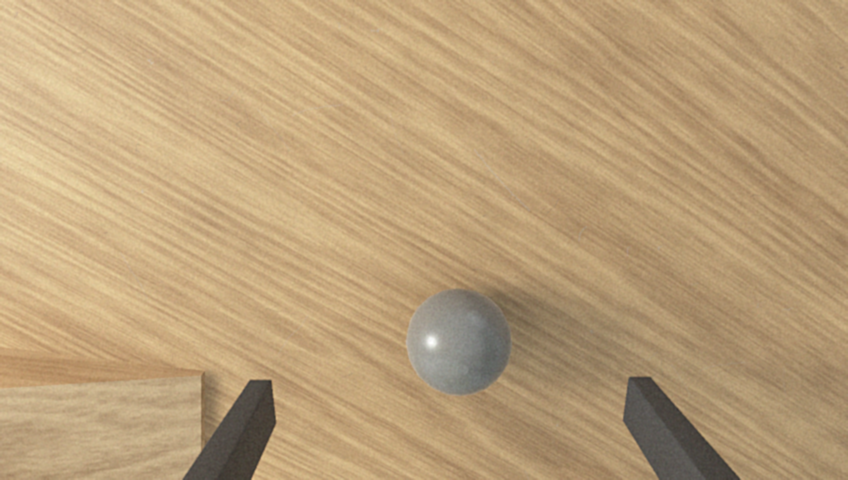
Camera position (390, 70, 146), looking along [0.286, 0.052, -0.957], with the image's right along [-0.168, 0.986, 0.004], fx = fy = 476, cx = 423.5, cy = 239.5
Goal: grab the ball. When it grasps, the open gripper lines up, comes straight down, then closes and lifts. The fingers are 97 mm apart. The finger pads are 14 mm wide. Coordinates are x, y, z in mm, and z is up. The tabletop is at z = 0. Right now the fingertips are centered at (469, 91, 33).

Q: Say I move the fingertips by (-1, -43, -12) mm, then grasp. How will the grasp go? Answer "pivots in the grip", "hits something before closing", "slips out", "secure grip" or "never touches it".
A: hits something before closing

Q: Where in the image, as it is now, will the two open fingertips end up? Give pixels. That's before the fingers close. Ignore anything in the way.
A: (142, 353) and (471, 350)

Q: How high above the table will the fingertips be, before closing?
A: 21 mm

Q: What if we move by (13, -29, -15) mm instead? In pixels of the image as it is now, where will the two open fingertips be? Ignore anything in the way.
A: (189, 394) and (503, 391)

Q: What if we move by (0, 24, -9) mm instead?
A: (365, 394) and (691, 391)

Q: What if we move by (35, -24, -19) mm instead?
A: (211, 445) and (503, 443)
